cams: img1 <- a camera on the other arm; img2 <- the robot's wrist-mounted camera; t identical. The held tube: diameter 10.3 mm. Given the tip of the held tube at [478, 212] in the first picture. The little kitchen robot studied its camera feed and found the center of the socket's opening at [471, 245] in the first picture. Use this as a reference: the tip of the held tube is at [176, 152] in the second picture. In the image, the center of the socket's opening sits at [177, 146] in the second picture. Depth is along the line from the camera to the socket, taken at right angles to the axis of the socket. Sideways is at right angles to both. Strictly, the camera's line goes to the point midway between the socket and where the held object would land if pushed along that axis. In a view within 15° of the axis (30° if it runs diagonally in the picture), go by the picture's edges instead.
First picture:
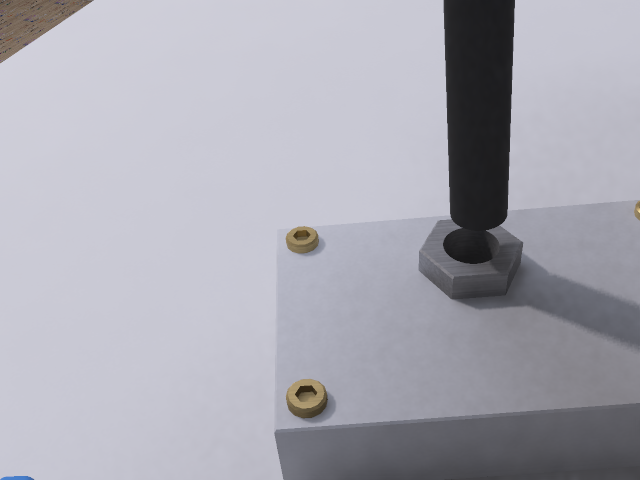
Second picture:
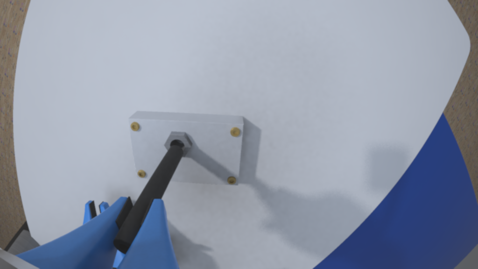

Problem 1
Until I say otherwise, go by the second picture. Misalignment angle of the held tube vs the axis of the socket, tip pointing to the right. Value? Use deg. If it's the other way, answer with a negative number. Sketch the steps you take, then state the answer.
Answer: Tip at [176, 152]
50 mm back along its center line: [148, 201]
If it were straight, that would be at [154, 202]
The difference has a component of 6.2 px to the left
At about 2.09 px/mm, that's 6.2 / 2.09 = 3.0 mm
Its tail end leans asin(3.0 / 50) = 3° that way, so its tip points to the right
=> +3

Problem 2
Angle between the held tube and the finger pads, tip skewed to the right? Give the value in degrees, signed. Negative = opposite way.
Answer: +4
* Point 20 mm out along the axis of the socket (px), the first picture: [478, 158]
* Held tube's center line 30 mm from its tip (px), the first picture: [478, 64]
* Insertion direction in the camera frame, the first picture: [0.08, 0.76, 0.64]
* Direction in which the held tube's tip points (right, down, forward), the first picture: [0.15, 0.75, 0.64]
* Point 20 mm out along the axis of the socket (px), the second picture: [170, 161]
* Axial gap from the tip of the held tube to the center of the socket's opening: 8.0 mm
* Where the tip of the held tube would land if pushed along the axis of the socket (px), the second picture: [178, 146]
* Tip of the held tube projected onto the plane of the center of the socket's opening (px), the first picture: [475, 245]

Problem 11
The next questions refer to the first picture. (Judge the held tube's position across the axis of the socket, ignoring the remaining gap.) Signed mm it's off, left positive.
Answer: -0.9 mm

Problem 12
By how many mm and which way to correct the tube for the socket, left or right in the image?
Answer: 0.9 mm left

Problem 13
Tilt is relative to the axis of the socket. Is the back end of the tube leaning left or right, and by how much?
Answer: Left, 4°
